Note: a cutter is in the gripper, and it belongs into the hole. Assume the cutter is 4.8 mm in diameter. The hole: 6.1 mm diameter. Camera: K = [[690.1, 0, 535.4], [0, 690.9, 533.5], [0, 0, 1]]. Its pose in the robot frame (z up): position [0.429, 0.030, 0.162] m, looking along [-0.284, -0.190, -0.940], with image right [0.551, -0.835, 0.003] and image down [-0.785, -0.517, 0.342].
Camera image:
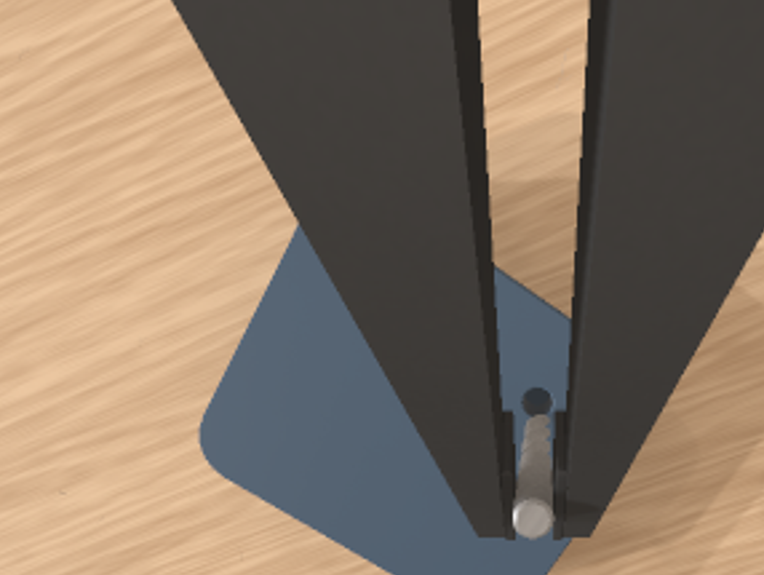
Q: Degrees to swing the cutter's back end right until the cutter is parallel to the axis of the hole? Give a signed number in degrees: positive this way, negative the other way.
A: +1
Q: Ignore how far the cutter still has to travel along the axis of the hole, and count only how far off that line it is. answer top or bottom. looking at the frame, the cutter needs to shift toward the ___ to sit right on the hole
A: top
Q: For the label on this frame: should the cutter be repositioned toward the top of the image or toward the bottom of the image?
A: Top
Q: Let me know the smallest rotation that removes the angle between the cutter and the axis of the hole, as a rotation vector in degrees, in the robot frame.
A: [1, 0, 0]
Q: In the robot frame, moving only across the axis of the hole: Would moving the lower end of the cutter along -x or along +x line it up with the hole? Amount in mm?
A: 2.9 mm +x
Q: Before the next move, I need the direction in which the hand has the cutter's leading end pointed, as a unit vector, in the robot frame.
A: [0.00, -0.02, -1.00]
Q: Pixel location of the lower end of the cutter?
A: (537, 422)
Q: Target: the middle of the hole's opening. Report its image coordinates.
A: (537, 403)
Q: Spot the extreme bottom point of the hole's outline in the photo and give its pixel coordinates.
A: (537, 417)
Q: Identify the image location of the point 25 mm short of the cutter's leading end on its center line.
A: (536, 448)
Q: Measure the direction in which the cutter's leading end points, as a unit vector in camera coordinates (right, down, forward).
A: [0.01, -0.33, 0.94]
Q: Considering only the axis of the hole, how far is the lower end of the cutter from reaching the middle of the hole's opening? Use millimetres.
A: Can't tell exactly from nearly end-on: about 0 to 14 mm. A look from the side would settle it.
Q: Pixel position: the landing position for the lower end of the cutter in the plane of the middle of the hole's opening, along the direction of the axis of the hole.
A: (537, 420)
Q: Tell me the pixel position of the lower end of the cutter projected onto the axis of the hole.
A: (537, 404)
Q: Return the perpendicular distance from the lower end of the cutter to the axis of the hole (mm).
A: 3.5
